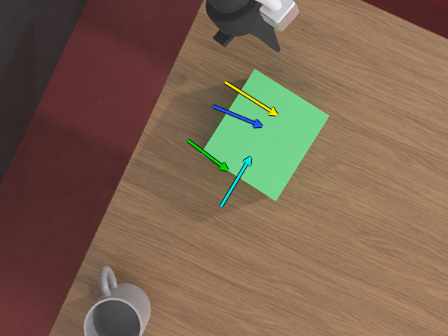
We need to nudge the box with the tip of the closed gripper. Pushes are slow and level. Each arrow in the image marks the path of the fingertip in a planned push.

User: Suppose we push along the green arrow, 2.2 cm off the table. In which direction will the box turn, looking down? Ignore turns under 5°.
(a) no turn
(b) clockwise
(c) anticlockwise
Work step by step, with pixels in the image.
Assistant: The push goes from (188, 140) to (226, 169).
In the image, it goes mostly right.
The center of mass is at (263, 135).
The push's line passes below the center of mass.
Pushing right, below the center of mass, turns it counterclockwise.
Answer: c
